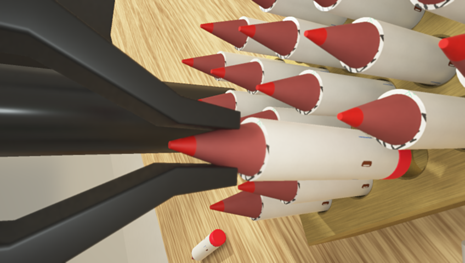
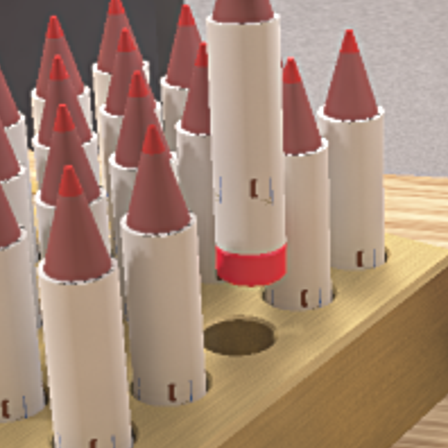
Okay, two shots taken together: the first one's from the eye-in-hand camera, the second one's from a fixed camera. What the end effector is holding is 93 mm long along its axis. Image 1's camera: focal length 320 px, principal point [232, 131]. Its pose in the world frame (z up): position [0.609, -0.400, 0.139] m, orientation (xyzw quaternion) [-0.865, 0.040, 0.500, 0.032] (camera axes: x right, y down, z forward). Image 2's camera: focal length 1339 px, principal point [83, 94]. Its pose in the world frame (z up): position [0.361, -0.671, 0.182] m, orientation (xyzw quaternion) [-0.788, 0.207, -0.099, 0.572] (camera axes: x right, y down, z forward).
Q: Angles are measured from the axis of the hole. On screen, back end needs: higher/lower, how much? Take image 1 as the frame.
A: Lower, 3.0°
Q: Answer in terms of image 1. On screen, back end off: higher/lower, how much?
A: Higher, 3.0°
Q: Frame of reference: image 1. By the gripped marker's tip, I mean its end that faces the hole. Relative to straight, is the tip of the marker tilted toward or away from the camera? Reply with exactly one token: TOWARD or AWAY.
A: AWAY
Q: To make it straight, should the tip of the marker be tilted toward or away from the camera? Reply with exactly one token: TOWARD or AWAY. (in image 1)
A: TOWARD
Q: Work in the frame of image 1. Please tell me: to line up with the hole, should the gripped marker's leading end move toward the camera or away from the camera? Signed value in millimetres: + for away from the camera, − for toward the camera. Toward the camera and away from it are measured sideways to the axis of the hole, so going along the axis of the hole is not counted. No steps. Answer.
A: +5.0
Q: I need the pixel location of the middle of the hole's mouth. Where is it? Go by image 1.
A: [402, 154]
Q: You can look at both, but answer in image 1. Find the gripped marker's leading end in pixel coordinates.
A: [390, 156]
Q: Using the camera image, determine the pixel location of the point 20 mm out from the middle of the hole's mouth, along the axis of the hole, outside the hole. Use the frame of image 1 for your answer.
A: [373, 155]
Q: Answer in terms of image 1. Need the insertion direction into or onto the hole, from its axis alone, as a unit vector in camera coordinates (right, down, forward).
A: [0.87, 0.02, 0.50]
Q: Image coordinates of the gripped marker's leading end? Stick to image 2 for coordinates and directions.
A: [251, 274]
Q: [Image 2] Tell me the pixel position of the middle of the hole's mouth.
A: [237, 334]
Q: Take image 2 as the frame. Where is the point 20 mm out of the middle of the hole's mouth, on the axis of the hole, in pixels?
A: [234, 267]
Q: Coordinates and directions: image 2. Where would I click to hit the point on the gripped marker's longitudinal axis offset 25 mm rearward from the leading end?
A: [248, 184]
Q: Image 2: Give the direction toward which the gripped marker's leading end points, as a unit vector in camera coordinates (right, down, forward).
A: [0.07, 0.96, 0.26]
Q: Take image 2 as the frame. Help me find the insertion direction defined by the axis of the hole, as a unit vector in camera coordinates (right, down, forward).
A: [0.08, 0.94, 0.33]
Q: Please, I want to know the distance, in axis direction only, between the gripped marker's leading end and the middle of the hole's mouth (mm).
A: 16.6
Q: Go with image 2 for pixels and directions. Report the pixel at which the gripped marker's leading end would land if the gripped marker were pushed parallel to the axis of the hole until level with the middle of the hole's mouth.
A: [254, 330]
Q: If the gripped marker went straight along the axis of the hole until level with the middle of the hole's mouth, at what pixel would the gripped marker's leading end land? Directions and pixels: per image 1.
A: [414, 155]
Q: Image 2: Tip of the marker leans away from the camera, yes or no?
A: No
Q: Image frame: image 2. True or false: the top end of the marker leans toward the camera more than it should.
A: False
